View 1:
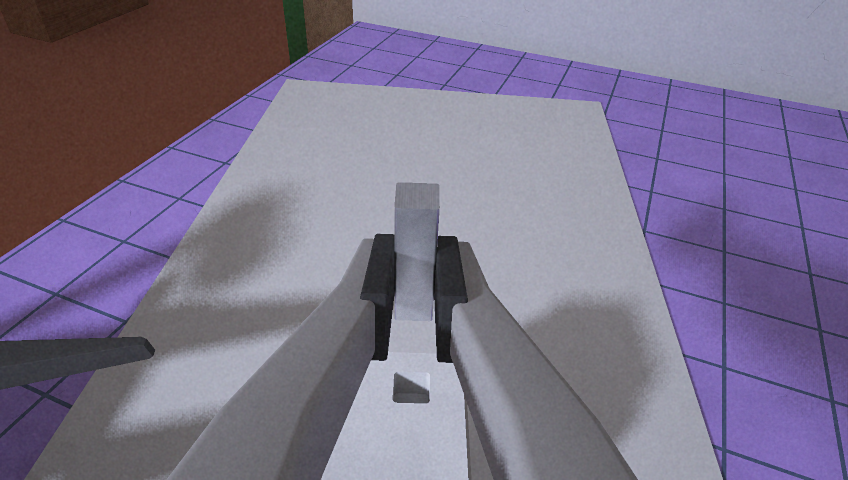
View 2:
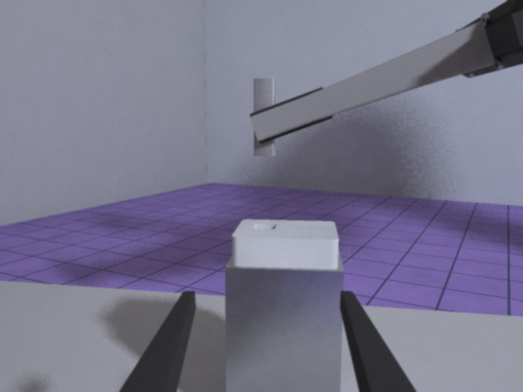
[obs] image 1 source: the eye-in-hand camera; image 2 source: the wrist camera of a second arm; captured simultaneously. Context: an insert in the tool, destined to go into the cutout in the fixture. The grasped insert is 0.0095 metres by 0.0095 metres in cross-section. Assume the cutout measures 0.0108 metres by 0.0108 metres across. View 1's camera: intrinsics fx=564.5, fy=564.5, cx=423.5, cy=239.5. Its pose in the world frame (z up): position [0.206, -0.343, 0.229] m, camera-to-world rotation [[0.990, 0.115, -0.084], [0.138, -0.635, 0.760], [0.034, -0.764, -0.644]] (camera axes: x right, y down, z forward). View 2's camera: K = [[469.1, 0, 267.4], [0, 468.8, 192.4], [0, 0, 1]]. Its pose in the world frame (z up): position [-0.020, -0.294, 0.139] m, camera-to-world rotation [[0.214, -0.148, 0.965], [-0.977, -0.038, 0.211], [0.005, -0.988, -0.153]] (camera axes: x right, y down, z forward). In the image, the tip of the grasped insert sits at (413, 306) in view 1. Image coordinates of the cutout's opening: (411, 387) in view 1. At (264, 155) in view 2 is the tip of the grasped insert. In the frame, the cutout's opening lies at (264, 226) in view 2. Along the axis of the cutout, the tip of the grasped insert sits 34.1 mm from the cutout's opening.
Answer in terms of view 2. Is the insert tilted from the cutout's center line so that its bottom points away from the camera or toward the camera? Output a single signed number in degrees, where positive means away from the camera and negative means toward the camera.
0.0

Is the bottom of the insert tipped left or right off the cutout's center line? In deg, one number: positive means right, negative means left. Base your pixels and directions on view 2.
0.0

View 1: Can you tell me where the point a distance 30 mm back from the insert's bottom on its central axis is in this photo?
(416, 212)

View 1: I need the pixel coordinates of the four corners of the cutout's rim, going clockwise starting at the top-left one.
(394, 371), (430, 372), (430, 403), (392, 402)

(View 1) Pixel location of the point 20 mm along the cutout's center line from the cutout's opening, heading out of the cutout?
(413, 343)

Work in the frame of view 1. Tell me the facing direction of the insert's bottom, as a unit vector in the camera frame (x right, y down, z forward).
[-0.03, 0.76, 0.64]

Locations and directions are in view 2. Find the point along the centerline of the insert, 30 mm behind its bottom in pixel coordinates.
(264, 89)

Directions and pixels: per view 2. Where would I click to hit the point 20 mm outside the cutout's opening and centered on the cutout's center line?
(264, 185)

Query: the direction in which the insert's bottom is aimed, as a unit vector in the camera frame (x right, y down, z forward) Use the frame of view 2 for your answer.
[0.00, 0.99, 0.15]

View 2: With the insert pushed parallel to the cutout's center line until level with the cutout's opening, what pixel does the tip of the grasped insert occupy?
(264, 226)

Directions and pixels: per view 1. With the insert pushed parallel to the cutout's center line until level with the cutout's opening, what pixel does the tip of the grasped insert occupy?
(411, 386)
